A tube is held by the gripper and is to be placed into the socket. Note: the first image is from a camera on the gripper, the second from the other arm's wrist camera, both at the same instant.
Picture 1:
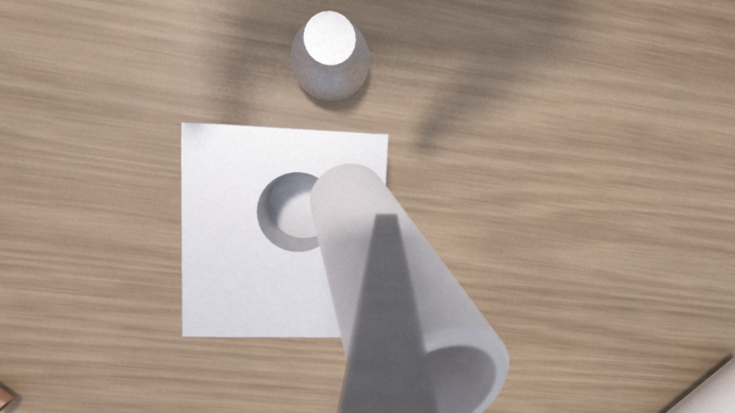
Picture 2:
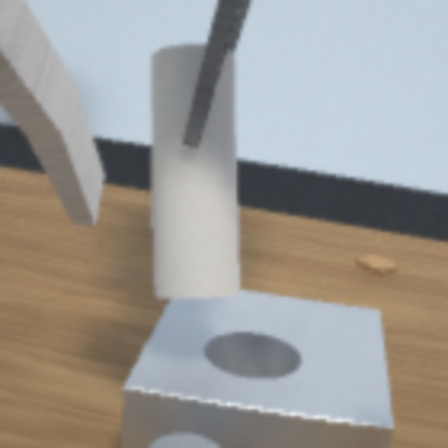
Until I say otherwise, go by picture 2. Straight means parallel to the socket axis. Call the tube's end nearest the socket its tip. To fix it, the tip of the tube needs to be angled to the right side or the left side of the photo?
It needs to be angled to the left side.

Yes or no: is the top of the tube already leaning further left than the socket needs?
yes

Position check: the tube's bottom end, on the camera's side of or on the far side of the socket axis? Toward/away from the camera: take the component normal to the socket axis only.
Camera's side

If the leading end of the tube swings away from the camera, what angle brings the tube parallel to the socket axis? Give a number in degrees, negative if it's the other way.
20

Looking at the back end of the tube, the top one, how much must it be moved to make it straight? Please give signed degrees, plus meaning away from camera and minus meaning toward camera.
-20°

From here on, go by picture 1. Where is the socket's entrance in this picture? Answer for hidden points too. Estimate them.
[298, 212]

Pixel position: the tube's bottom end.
[348, 199]

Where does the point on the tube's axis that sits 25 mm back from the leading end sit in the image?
[367, 240]

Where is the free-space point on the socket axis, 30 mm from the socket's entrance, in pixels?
[288, 226]

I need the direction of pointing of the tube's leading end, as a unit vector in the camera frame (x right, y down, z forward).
[-0.24, -0.43, 0.87]

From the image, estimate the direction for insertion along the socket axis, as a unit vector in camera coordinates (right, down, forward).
[-0.09, -0.12, 0.99]

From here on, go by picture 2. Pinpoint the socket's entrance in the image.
[252, 354]

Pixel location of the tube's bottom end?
[197, 295]

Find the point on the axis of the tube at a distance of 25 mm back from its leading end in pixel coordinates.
[195, 207]

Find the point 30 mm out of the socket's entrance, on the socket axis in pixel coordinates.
[264, 262]

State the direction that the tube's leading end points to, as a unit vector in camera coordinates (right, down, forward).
[0.03, 1.00, -0.02]

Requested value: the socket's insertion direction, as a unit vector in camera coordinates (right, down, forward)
[-0.13, 0.94, 0.31]

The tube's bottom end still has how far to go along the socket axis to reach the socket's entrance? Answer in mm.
20 mm

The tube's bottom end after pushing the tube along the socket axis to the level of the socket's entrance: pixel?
[191, 356]

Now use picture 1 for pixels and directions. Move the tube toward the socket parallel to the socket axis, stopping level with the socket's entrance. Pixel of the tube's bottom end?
[346, 194]
